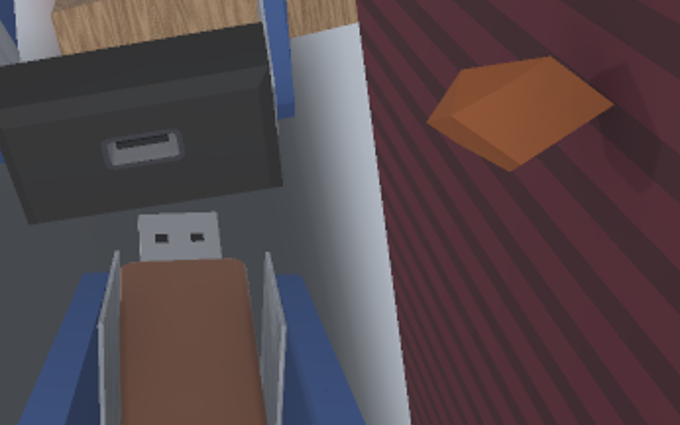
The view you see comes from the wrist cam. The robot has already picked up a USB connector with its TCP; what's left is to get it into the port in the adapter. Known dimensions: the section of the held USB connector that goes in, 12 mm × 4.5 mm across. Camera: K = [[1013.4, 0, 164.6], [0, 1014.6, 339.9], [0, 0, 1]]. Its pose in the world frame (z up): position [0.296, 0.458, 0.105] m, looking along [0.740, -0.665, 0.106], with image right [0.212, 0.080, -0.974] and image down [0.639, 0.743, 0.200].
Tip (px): (177, 223)
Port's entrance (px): (143, 149)
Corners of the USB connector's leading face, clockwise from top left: (138, 213), (216, 210), (216, 232), (139, 235)
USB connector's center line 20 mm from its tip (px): (185, 319)
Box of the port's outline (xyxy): [105, 132, 179, 165]
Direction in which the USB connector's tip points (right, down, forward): [-0.04, -0.75, 0.65]
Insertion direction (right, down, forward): [-0.03, -0.76, 0.65]
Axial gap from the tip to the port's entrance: 31 mm
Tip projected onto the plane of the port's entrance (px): (170, 100)
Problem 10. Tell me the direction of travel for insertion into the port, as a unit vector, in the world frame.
[-0.01, -1.00, -0.05]
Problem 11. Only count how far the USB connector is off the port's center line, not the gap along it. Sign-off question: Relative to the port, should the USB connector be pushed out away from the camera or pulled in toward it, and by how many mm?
Out away from the camera, 10 mm
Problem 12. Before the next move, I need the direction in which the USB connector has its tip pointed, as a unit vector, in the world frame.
[-0.01, -1.00, -0.04]
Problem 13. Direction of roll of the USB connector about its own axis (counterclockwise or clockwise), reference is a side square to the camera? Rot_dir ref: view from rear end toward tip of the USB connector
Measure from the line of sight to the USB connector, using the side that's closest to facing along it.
Clockwise
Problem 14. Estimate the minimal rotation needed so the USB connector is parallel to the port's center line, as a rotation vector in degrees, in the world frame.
[1, 0, 0]
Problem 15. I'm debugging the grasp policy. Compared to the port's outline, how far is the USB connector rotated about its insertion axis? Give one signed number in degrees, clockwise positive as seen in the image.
9°
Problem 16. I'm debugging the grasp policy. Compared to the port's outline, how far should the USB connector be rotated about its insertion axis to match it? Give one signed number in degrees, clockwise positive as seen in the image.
-9°
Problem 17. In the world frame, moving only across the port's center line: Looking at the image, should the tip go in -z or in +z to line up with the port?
+z
